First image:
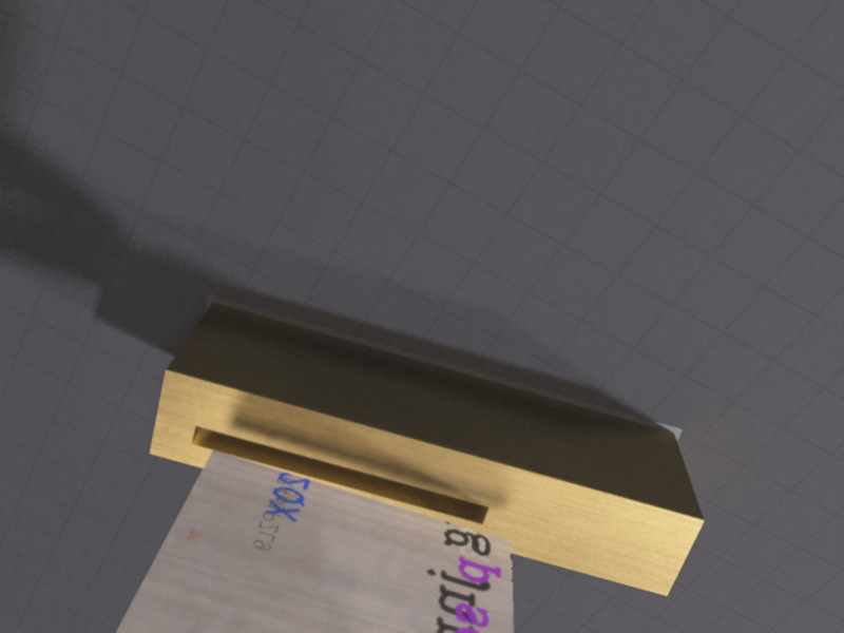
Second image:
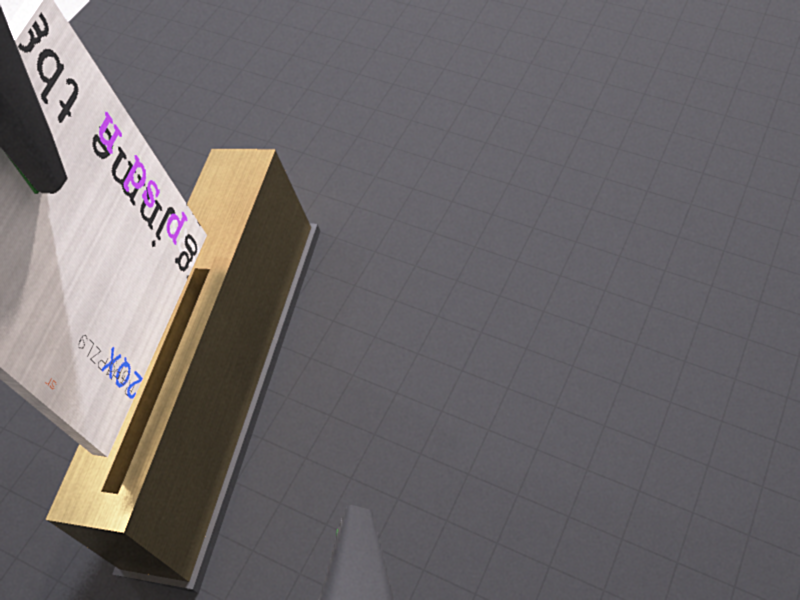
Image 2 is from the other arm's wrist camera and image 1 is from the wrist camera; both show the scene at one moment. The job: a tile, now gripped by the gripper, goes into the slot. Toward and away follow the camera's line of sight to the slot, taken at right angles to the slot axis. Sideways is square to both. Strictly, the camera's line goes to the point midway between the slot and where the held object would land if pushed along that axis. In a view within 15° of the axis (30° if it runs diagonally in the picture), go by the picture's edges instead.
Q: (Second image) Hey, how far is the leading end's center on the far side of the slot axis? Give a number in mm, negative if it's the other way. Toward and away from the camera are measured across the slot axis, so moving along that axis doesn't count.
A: 3

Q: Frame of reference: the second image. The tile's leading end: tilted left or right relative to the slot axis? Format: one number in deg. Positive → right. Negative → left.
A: 1

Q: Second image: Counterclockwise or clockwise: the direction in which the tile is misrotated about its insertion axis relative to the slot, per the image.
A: clockwise

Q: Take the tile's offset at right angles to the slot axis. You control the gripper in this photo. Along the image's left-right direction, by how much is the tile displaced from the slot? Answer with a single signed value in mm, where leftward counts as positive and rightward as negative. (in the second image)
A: -5 mm

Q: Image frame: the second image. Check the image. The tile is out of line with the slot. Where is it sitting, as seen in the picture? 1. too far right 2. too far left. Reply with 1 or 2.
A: 1
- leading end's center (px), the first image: (360, 503)
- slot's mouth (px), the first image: (340, 475)
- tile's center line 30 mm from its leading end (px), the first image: (339, 596)
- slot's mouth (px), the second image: (159, 372)
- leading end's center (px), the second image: (154, 337)
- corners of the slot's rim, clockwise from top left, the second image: (194, 268), (210, 268), (118, 494), (100, 491)
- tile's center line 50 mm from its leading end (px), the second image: (45, 211)
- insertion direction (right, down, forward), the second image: [0.22, 0.56, 0.80]
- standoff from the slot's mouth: 8 mm
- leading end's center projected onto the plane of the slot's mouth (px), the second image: (167, 353)
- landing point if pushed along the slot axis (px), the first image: (365, 482)

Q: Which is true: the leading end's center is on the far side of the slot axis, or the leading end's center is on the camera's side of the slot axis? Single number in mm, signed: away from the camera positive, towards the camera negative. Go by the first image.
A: 0

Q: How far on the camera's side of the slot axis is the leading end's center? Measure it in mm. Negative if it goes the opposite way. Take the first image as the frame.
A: 0

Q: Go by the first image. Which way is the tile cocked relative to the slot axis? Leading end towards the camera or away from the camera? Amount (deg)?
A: away, 1 deg
